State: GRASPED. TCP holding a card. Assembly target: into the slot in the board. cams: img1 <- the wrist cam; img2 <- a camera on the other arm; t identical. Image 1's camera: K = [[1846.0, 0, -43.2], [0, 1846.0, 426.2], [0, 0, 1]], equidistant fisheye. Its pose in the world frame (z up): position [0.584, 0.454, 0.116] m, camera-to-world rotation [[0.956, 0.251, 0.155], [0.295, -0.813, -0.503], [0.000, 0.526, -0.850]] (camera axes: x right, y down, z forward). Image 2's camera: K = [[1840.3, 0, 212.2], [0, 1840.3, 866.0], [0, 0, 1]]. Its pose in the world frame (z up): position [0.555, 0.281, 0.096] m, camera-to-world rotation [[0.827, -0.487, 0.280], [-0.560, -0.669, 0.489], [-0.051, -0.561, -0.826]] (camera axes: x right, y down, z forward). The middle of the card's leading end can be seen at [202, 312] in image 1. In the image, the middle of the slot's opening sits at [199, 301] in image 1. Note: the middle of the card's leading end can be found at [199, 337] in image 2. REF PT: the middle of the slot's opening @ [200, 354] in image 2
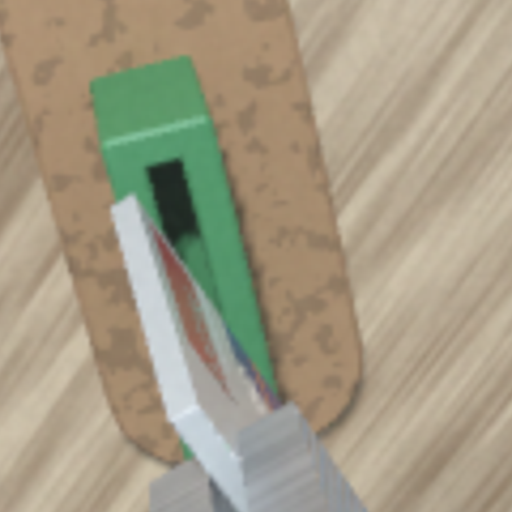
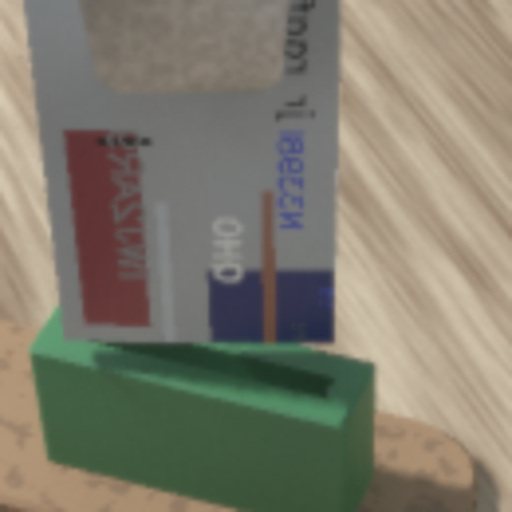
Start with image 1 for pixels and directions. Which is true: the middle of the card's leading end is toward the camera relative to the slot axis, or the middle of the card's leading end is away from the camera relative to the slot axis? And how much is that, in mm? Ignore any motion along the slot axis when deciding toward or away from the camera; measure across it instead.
0.0 mm
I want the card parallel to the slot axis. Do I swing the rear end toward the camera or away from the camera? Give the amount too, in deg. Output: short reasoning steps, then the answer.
Leading end at [202, 312]
10 mm back along its center line: [223, 374]
If it were straight, that would be at [217, 376]
The difference has a component of 0.0 px toward the camera
At about 11.48 px/mm, that's 0.0 / 11.48 = 0.0 mm
Its rear end leans asin(0.0 / 10) = 0° that way
=> 0°
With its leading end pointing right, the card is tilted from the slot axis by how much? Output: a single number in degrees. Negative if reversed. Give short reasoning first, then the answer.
Leading end at [202, 312]
10 mm back along its center line: [223, 374]
If it were straight, that would be at [217, 376]
The difference has a component of 5.7 px right
At about 13.36 px/mm, that's 5.7 / 13.36 = 0.4 mm
Its rear end leans asin(0.4 / 10) = 2° that way, so its leading end points left
=> -2
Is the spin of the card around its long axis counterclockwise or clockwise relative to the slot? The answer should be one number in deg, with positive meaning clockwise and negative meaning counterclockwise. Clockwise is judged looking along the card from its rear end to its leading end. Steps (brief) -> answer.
Across its leading end, its midline runs from [191, 319] to [213, 305]
Matched to the slot, that would run from [189, 316] to [214, 309]
So it's rolled about 19° counterclockwise
=> -19
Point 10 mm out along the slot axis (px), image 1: [214, 363]
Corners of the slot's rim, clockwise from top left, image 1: [146, 169], [182, 160], [247, 423], [214, 431]
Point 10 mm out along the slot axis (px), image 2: [193, 261]
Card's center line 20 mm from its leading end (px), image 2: [189, 131]
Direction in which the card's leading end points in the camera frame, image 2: [0.03, 0.59, 0.80]
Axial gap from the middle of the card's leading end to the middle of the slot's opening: 1.9 mm
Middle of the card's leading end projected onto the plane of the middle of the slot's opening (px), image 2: [200, 354]
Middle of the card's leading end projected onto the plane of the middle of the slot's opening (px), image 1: [199, 301]
